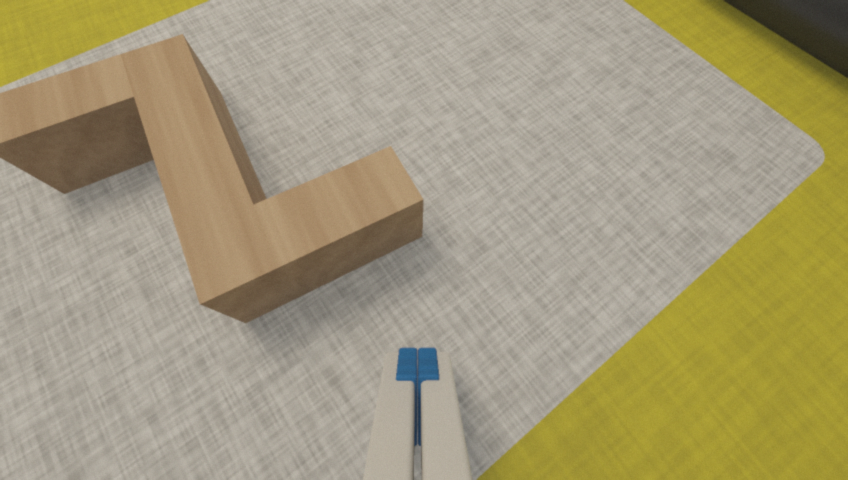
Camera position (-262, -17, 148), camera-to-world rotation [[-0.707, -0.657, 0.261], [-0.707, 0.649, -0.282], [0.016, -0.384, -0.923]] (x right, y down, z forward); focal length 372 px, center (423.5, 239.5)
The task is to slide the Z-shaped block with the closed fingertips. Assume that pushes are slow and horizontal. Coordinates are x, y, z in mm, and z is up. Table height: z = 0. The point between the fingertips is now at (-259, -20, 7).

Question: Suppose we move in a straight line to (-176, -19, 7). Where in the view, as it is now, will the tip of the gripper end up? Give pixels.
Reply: (275, 229)

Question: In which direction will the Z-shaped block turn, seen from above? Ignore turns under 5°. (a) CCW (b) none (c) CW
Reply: b
